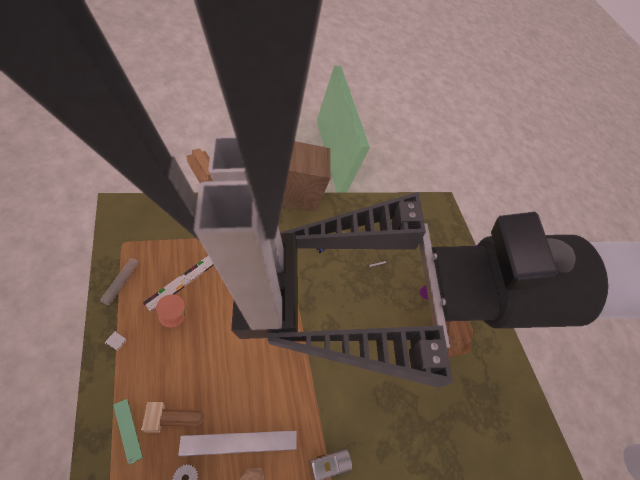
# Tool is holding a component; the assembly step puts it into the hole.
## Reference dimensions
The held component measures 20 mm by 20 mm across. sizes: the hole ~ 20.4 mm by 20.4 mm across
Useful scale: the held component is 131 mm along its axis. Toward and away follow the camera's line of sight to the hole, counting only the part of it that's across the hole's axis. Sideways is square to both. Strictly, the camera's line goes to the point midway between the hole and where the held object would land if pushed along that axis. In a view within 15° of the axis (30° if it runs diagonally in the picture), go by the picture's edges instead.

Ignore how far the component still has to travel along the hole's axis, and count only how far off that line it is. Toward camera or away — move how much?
6.1 mm away from the camera.
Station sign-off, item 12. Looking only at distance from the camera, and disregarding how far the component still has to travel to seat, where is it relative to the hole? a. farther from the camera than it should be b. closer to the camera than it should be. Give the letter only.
b
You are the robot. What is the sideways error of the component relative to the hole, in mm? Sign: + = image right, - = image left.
-3.0 mm
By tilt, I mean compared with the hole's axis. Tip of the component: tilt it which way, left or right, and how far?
2° to the right
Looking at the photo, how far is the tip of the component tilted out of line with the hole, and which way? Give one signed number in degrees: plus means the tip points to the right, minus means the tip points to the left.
-2°
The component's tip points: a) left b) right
a
